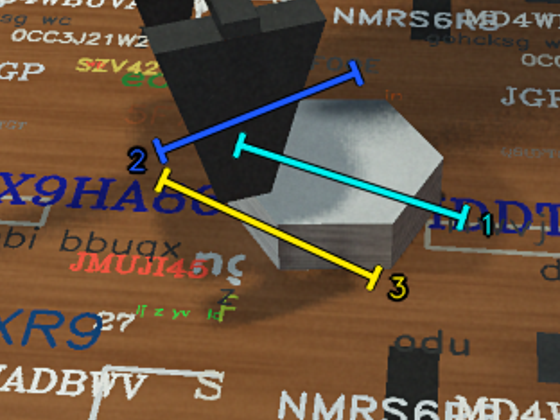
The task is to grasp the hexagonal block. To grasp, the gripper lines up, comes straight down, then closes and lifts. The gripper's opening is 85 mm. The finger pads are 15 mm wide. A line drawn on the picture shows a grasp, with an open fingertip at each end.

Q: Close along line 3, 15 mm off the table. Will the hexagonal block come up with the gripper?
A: No
